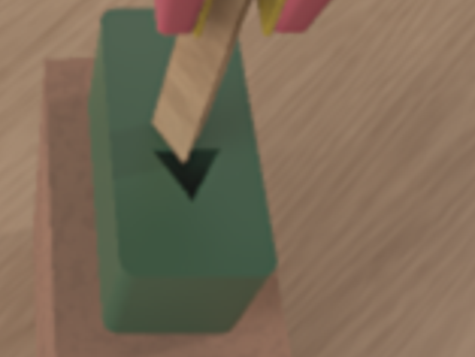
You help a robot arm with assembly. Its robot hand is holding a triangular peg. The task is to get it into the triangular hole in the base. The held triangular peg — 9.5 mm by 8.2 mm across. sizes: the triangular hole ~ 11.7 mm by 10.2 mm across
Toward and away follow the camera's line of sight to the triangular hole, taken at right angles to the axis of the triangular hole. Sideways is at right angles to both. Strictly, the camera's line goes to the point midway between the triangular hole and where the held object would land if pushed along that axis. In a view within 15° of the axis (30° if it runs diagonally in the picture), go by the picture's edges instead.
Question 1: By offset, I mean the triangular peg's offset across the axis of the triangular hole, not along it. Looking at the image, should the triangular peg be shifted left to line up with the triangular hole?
No
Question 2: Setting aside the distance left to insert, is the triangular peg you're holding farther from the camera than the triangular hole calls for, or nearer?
Farther
